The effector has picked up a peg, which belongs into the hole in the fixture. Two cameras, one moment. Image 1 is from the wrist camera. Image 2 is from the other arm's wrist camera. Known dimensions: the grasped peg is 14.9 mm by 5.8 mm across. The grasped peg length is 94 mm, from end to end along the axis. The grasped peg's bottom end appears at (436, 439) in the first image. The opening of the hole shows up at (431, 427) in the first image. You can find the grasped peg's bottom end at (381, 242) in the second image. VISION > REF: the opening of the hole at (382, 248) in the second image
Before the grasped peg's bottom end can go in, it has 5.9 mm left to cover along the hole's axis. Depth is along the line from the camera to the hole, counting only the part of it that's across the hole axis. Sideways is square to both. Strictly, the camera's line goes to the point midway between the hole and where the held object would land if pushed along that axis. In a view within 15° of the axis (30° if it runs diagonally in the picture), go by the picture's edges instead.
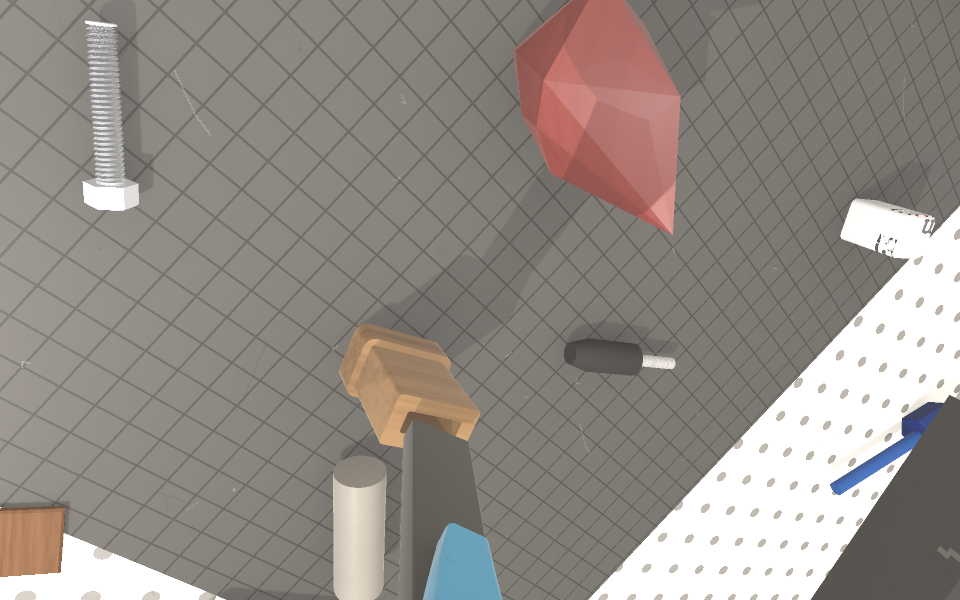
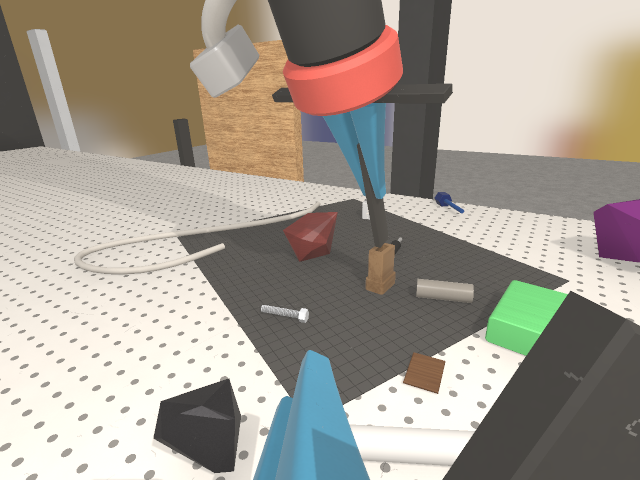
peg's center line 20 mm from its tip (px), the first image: (439, 483)
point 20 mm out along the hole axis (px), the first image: (460, 475)
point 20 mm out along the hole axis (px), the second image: (383, 226)
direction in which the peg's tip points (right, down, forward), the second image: [0.23, 0.76, 0.60]
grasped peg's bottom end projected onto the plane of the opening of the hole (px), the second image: (381, 248)
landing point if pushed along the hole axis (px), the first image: (428, 426)
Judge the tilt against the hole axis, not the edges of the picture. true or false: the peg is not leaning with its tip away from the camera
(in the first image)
false
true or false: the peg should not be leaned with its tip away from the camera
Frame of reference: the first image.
true
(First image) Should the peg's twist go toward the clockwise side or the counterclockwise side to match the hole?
counterclockwise
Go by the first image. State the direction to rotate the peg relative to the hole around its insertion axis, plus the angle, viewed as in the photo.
counterclockwise, 3°
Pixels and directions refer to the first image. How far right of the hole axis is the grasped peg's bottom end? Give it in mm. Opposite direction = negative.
-0.5
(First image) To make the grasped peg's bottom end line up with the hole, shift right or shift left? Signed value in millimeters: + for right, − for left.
0.5
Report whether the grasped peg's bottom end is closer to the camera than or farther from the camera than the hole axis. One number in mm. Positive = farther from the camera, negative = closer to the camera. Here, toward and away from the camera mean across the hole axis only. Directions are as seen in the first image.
-0.6
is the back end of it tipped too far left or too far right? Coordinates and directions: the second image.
left
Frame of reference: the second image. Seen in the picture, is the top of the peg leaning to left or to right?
left
